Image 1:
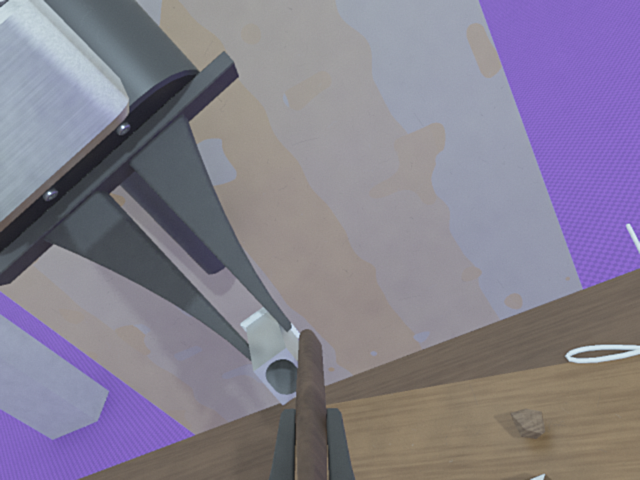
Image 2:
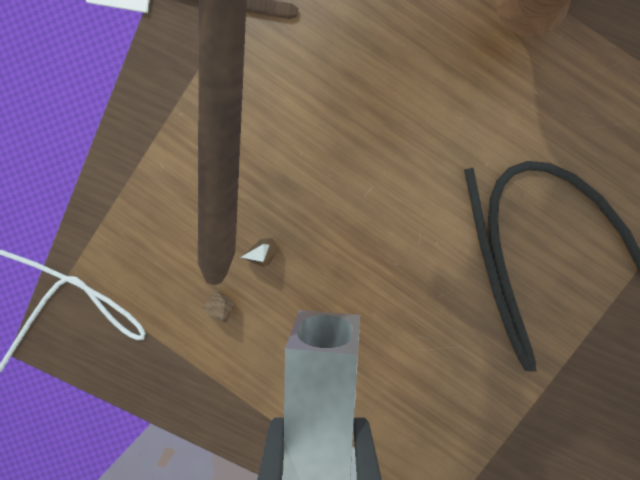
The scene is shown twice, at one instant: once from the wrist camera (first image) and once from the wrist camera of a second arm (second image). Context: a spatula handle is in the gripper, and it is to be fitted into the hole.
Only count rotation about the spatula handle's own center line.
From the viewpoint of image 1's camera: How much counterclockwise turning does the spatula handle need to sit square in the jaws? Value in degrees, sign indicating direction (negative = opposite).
-32
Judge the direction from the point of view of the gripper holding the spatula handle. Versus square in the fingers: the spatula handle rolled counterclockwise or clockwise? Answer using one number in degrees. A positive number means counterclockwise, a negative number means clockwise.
32
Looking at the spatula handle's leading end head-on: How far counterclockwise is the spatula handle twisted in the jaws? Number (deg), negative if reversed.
-32
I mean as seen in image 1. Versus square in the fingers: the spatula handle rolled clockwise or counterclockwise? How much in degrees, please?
counterclockwise, 32°
